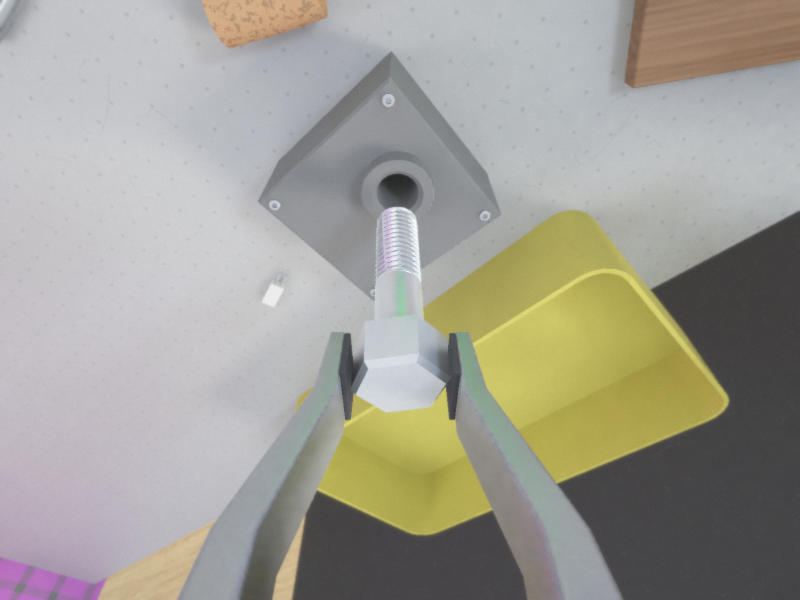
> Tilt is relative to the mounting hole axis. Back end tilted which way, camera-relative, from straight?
Away from the camera.
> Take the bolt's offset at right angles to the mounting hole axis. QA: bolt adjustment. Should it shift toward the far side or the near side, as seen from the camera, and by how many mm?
Near side, 4.5 mm
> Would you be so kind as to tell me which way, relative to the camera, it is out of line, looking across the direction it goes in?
Away from the camera
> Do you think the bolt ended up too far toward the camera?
No
